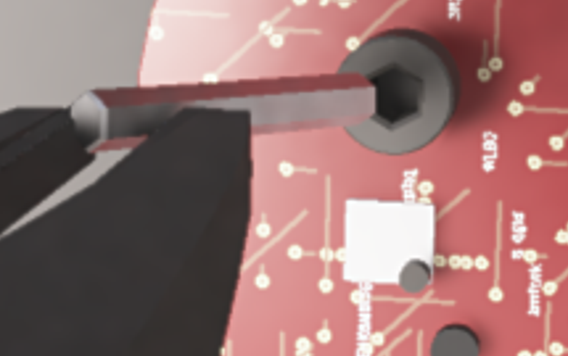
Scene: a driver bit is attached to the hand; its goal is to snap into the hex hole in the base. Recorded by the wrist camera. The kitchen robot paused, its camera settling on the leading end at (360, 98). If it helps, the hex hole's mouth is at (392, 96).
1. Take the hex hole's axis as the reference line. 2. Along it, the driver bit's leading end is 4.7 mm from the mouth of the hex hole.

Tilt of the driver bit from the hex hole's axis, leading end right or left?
Right
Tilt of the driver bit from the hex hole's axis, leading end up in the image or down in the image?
Down
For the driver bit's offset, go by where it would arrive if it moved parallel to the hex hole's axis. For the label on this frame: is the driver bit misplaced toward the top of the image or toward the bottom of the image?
Top
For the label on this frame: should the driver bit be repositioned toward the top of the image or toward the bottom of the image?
Bottom
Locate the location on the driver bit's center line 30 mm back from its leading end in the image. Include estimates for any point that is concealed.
(129, 117)
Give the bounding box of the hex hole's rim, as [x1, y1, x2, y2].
[366, 69, 418, 123]
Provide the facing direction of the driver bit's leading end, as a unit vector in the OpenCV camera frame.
[0.56, -0.08, 0.82]
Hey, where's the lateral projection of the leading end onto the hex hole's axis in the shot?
(385, 103)
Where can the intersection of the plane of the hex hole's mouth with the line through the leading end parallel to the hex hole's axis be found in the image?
(367, 91)
